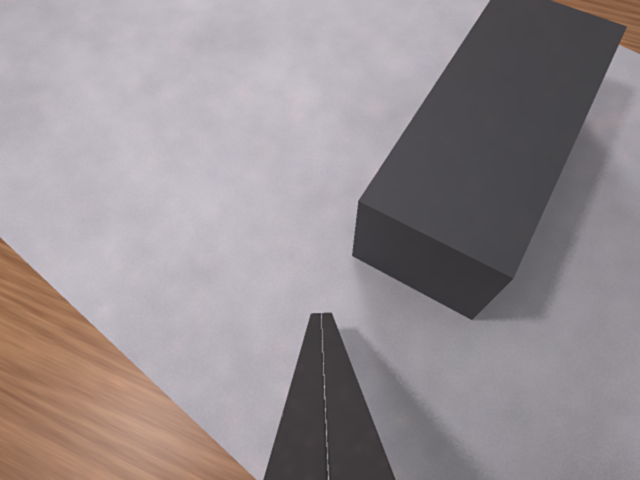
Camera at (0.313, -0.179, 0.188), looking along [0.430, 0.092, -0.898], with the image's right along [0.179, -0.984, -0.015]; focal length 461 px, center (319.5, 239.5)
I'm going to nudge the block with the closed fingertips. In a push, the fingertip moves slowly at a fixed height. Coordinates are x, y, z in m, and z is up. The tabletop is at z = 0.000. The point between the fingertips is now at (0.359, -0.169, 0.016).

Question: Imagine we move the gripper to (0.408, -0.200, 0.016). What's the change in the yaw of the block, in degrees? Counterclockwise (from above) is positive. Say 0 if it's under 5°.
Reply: 0
